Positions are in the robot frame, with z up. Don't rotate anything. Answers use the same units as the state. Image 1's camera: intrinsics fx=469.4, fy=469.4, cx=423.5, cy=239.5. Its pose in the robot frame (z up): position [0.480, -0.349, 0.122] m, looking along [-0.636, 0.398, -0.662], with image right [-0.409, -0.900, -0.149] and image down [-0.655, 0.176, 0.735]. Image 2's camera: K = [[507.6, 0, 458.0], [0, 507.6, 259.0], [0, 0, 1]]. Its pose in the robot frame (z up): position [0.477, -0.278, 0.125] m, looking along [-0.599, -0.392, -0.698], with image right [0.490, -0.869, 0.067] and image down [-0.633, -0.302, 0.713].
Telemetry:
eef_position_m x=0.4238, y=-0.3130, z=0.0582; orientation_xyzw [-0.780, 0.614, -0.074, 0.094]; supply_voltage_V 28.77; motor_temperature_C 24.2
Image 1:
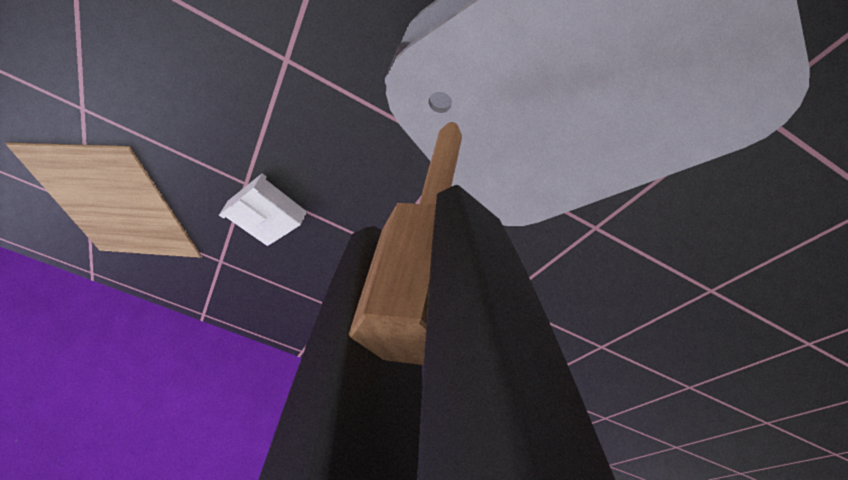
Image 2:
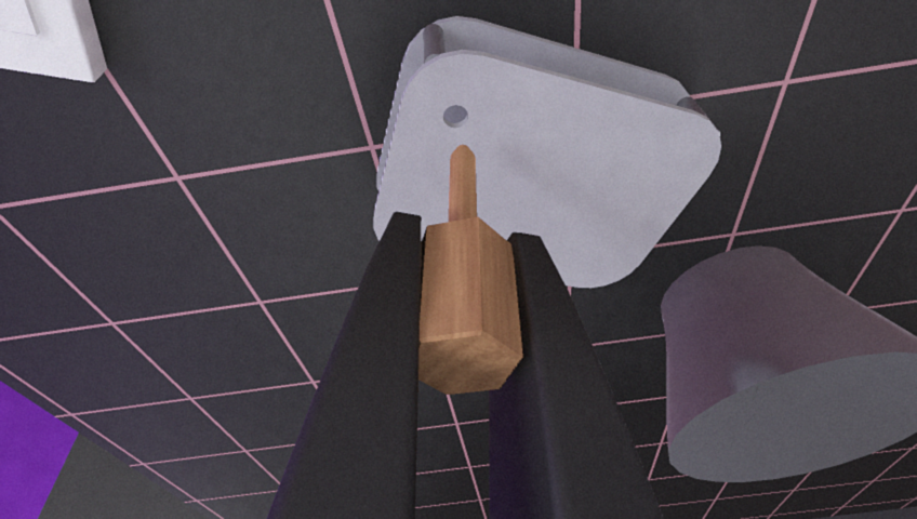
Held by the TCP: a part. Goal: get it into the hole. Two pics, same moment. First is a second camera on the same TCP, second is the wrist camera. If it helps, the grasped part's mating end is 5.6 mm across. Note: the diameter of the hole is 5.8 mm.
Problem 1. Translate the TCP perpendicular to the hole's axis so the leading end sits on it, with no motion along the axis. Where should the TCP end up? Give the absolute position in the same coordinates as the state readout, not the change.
x=0.4267, y=-0.3101, z=0.0582
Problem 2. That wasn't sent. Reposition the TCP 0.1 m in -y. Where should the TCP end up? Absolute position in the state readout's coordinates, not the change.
x=0.4238, y=-0.4130, z=0.0582
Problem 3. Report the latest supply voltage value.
28.77 V
